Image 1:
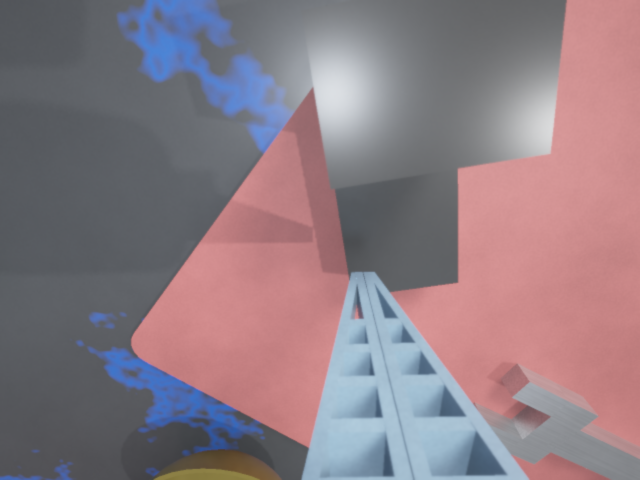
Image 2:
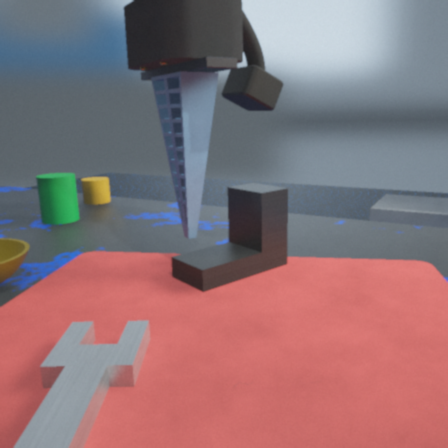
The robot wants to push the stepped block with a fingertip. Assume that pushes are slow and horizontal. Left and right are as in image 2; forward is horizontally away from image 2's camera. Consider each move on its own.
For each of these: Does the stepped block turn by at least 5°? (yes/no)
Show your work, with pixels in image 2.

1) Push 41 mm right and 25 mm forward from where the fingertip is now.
Center of mass: (244, 238)
Path: (190, 237) to (243, 227)
Looking along the push, its line passes 9 mm left of the center of mass.
Pushing on the left turns it clockwise.
Answer: yes

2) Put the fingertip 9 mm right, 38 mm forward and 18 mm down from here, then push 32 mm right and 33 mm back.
Center of mass: (244, 238)
Path: (205, 245) to (245, 257)
Looking along the push, its line passes 6 mm right of the center of mass.
Pushing on the right turns it counterclockwise.
Answer: yes

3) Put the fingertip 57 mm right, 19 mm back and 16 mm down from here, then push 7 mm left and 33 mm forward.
Center of mass: (244, 238)
Path: (270, 264) to (257, 250)
Looking along the push, its line passes 10 mm right of the center of mass.
Pushing on the right turns it counterclockwise.
Answer: yes
